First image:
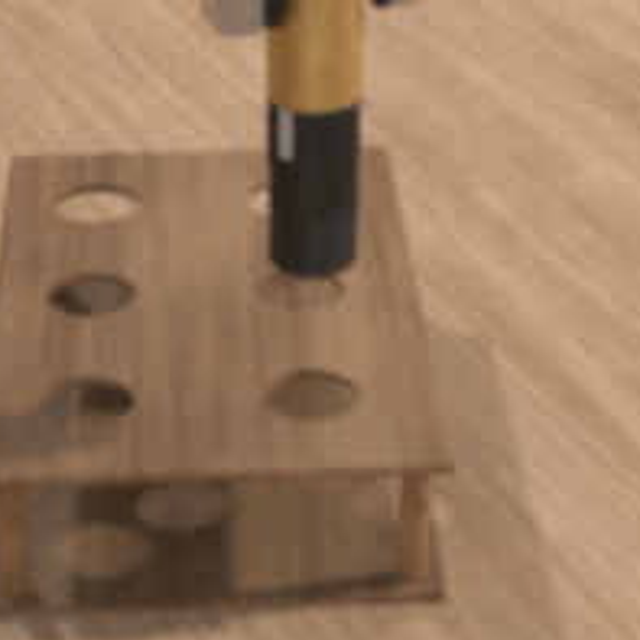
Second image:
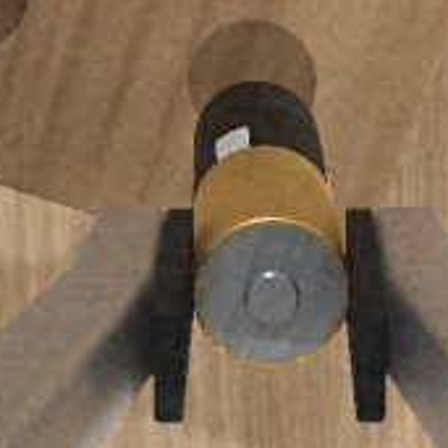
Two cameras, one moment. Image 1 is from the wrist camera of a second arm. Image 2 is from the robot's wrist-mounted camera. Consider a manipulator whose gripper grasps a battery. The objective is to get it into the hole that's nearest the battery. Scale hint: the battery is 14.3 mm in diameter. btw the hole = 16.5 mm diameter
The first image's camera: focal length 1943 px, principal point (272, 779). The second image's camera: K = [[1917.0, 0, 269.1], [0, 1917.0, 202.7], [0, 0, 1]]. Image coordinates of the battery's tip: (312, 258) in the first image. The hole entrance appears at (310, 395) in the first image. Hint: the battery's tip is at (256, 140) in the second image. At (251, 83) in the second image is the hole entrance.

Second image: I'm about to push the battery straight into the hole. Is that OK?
Yes. It's lined up and straight, so push it straight in.
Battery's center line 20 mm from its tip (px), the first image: (313, 137)
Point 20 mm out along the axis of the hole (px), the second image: (255, 126)
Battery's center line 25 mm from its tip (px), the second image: (263, 208)
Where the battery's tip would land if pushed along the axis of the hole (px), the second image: (251, 85)
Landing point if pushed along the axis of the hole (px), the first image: (311, 396)
